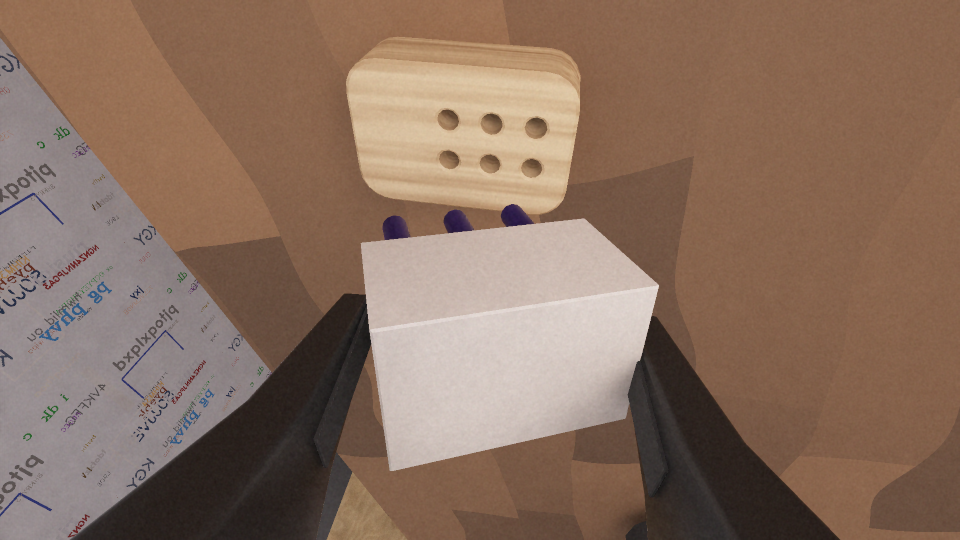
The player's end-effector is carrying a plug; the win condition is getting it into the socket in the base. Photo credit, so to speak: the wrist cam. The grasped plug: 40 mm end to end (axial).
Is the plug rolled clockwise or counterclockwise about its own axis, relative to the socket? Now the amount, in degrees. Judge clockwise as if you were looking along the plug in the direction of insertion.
Counterclockwise, 0.1°
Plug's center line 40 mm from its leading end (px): (519, 381)
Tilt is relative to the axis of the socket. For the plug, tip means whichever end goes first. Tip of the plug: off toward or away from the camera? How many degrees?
Away, 18.1°
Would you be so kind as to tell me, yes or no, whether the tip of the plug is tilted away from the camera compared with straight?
Yes
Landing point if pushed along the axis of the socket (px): (488, 148)
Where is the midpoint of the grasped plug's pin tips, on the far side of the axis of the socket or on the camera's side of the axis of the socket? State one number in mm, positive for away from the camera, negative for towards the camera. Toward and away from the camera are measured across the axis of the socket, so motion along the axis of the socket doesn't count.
0.9
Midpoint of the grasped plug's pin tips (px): (455, 246)
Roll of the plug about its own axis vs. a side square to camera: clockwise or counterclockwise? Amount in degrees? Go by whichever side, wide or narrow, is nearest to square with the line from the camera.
Clockwise, 21.4°
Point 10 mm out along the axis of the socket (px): (484, 163)
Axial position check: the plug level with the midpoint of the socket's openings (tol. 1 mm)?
No
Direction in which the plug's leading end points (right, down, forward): [-0.26, -0.50, 0.83]
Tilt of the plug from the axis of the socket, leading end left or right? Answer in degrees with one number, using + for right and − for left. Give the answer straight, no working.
-20.5
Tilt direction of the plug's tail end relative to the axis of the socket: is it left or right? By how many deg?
Right, 20.5°
